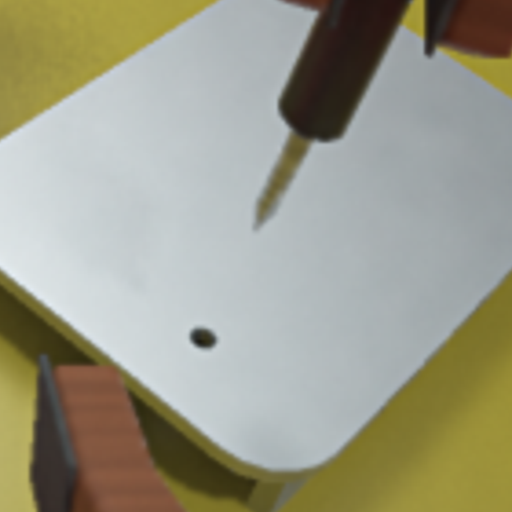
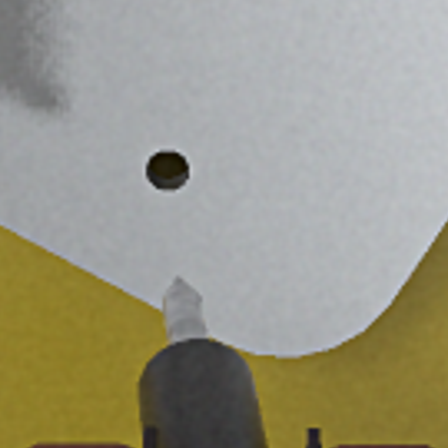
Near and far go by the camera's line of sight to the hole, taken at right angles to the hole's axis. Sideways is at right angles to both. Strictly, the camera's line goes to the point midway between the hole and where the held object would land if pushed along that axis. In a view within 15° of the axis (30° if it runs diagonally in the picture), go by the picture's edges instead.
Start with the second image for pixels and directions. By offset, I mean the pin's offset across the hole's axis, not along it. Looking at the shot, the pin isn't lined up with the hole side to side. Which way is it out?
Right

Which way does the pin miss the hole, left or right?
right

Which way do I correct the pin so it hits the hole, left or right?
left

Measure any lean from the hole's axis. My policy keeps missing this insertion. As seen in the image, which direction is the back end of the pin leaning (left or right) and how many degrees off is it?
Right, 5 degrees
